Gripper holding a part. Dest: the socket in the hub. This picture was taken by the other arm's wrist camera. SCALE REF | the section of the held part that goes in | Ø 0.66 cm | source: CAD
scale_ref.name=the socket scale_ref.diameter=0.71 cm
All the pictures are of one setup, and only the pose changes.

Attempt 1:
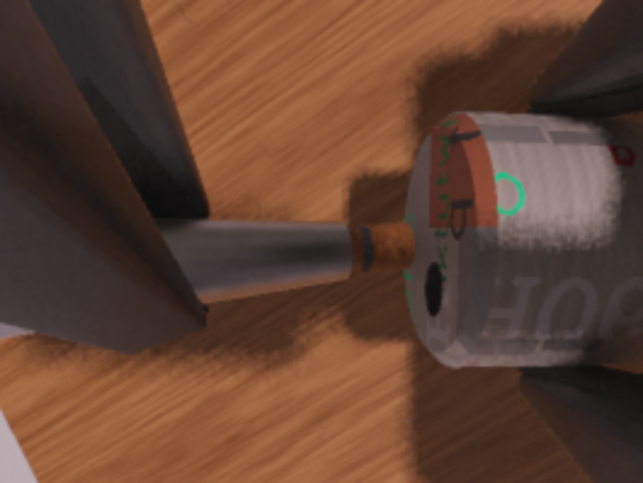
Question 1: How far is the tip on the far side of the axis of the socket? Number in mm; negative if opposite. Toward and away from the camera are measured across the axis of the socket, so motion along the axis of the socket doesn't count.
9
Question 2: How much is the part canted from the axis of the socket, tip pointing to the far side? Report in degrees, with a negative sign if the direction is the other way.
4
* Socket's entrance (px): [433, 289]
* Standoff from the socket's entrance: 1 mm

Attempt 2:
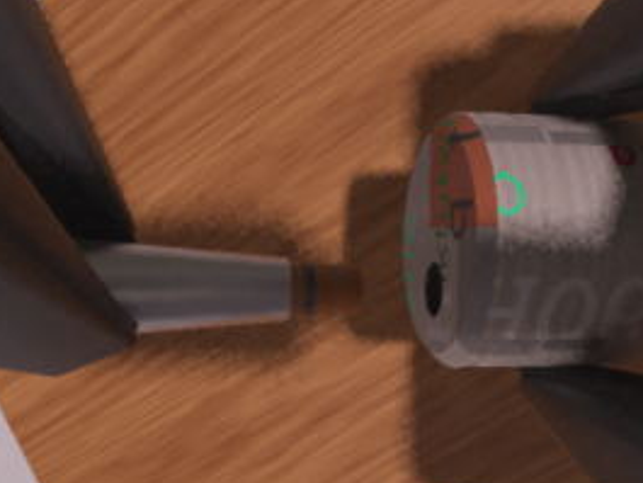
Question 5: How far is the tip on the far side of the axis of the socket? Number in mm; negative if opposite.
0
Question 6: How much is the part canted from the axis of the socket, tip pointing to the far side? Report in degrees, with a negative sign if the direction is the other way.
0
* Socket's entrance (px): [433, 289]
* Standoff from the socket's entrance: 10 mm

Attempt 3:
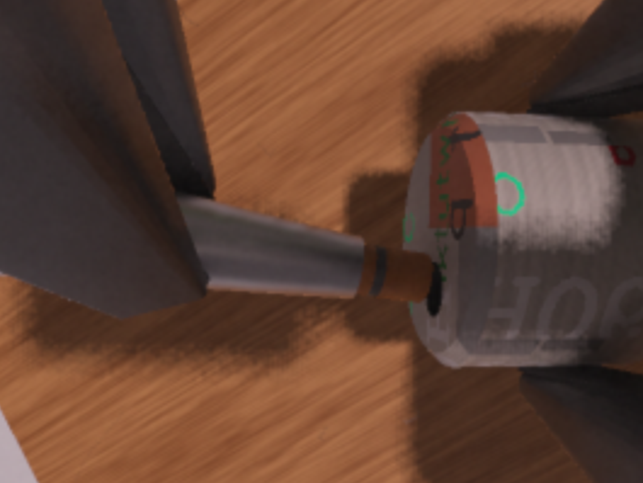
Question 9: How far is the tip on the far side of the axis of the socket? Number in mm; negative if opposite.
-1
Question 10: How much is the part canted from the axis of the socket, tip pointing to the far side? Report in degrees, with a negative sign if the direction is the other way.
0
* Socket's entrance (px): [433, 289]
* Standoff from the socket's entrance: 2 mm

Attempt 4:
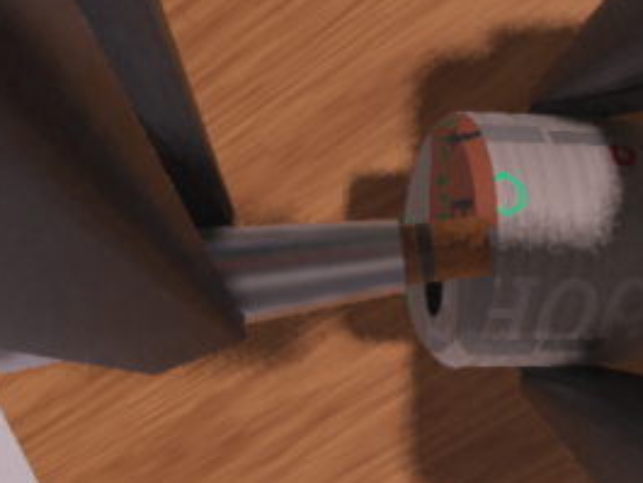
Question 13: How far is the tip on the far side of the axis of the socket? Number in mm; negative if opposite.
-21
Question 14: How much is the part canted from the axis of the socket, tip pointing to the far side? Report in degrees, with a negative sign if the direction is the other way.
-15
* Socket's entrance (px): [433, 289]
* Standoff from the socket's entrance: 1 mm
